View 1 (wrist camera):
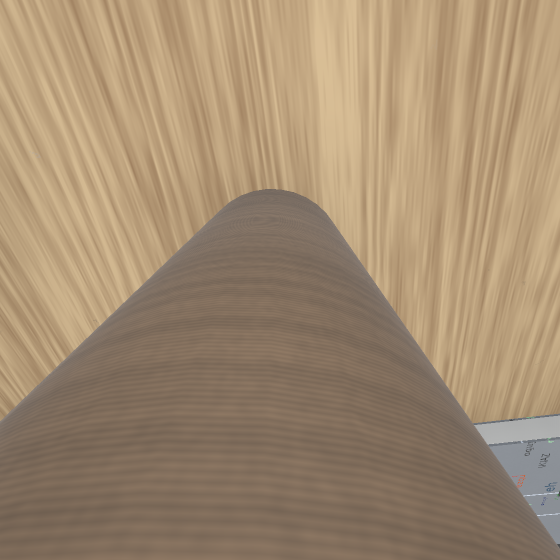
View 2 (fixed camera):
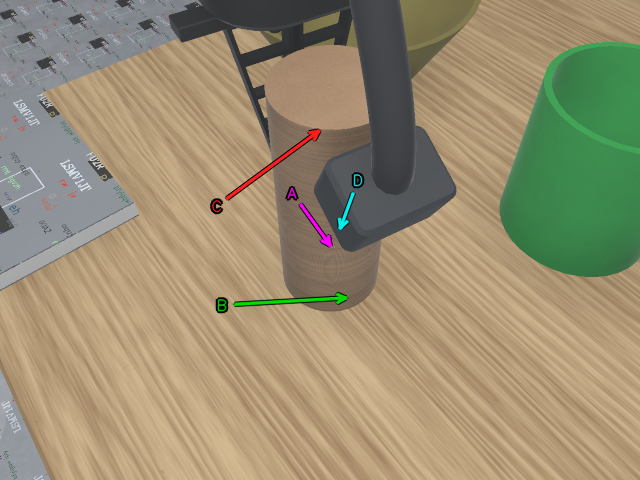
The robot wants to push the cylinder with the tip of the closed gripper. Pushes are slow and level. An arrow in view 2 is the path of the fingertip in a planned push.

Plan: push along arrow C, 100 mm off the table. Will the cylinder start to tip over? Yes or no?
Yes
